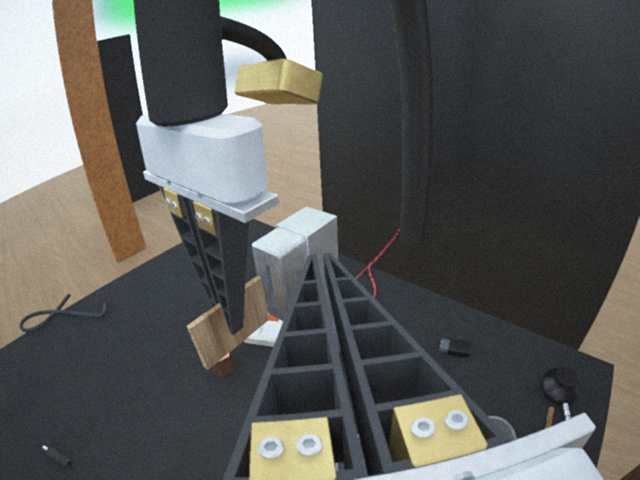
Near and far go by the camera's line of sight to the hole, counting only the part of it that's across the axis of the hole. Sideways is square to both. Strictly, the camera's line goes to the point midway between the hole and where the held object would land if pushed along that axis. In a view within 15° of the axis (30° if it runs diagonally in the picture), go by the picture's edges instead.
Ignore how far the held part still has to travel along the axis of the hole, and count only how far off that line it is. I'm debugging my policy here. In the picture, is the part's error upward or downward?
Downward
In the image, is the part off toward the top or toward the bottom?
Bottom
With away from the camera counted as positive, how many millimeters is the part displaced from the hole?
5 mm
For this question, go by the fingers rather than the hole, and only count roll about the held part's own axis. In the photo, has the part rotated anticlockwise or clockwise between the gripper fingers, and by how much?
It has rotated 3° anticlockwise between the fingers.
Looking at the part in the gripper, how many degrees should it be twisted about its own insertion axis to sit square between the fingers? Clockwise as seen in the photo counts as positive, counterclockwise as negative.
3°
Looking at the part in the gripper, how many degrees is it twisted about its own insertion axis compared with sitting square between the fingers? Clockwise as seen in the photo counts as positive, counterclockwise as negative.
-3°
